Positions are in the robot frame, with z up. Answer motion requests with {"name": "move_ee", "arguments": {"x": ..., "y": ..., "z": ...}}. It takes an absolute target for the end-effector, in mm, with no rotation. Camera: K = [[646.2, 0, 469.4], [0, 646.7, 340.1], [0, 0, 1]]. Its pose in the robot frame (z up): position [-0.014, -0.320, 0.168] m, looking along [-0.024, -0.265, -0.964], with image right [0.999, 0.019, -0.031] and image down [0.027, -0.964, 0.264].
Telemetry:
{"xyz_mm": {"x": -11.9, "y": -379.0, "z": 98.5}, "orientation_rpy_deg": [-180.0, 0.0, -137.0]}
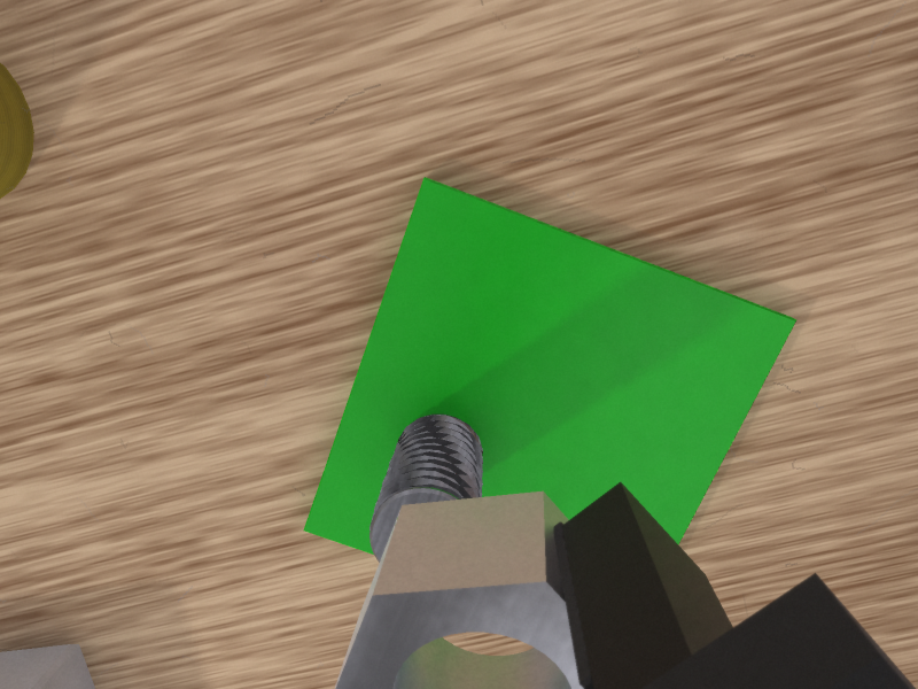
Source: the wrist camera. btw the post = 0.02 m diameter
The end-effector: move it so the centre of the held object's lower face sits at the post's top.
{"name": "move_ee", "arguments": {"x": -23.4, "y": -385.0, "z": 75.8}}

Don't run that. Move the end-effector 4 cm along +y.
{"name": "move_ee", "arguments": {"x": -11.9, "y": -339.0, "z": 98.5}}
